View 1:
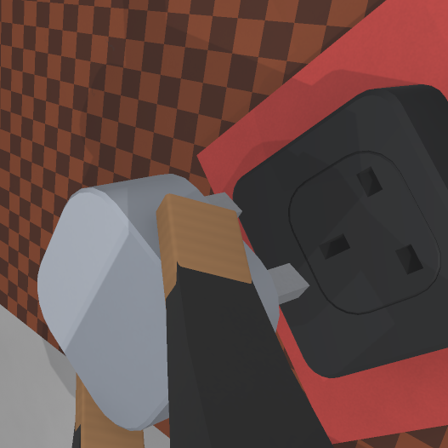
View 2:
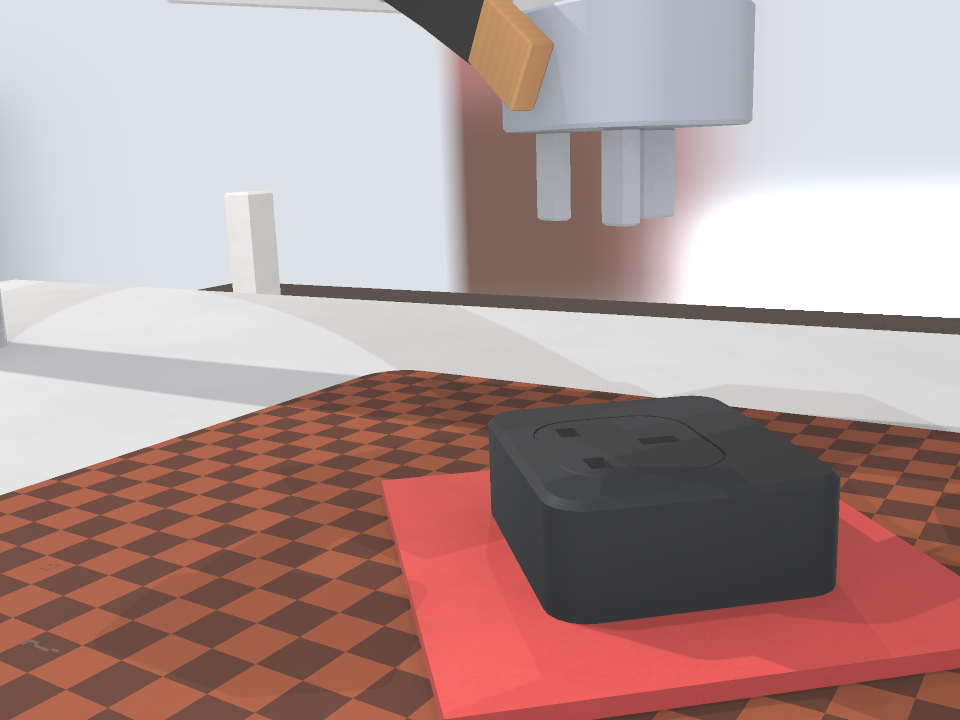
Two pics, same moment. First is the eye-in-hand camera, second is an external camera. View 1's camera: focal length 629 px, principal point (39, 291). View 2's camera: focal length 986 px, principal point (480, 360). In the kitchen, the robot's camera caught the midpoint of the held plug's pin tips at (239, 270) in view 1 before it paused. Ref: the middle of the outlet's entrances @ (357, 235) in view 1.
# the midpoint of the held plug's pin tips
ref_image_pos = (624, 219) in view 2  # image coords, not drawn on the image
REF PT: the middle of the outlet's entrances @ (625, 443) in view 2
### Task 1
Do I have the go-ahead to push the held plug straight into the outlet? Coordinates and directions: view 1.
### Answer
No. Turn the held plug 20 degrees clockwise, as seen from its tail end. Then slide it straight in.
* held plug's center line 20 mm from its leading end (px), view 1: (176, 290)
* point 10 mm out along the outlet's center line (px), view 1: (335, 242)
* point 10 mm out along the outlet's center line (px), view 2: (624, 397)
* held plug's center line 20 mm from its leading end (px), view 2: (624, 117)
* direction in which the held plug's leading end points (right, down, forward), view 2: [0.03, 0.98, 0.21]
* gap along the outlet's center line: 46.9 mm
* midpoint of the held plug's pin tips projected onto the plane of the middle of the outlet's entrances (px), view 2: (625, 443)
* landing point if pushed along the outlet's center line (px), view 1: (357, 235)
